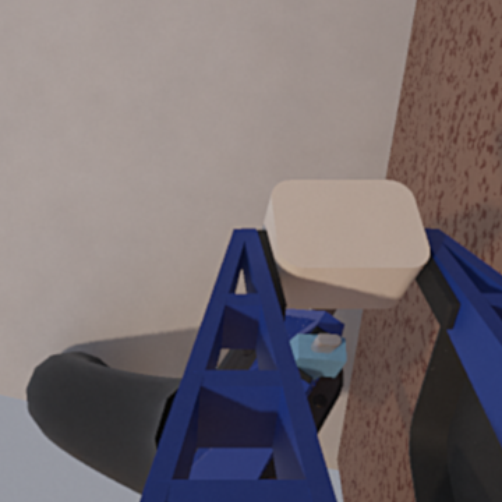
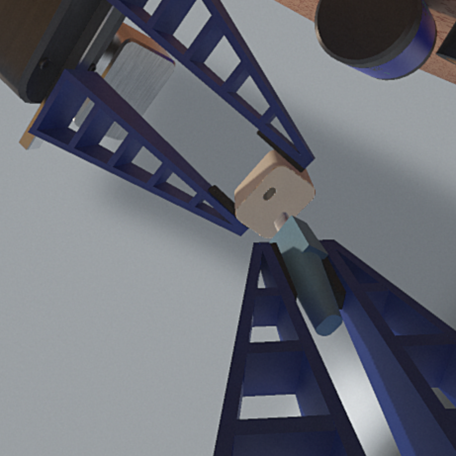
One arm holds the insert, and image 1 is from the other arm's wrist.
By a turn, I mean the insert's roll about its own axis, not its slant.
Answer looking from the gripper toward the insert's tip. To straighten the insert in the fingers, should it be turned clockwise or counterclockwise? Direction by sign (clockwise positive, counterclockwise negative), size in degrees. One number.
-31
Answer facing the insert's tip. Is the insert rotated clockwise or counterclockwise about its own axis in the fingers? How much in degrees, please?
counterclockwise, 31 deg
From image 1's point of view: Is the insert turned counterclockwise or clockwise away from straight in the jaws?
counterclockwise
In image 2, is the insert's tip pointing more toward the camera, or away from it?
away
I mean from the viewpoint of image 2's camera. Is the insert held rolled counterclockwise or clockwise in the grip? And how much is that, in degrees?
clockwise, 31 deg
